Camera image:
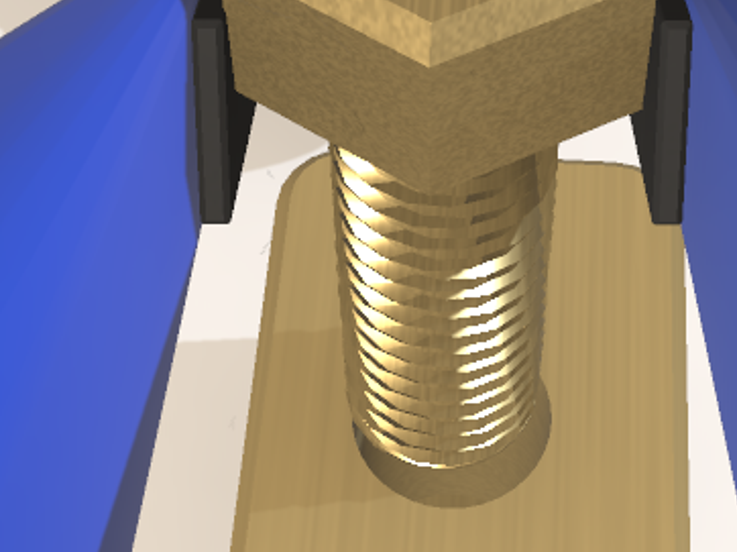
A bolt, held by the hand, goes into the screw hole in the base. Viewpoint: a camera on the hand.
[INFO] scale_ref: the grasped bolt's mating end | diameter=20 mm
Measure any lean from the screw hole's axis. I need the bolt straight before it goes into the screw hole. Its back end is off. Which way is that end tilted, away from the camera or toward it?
Away from the camera.

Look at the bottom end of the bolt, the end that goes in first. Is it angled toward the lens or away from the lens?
toward

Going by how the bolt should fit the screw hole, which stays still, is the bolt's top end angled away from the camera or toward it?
The top end is angled 2 degrees away from the camera.

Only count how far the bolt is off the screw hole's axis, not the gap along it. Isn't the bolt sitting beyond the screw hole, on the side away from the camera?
Yes

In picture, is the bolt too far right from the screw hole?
No
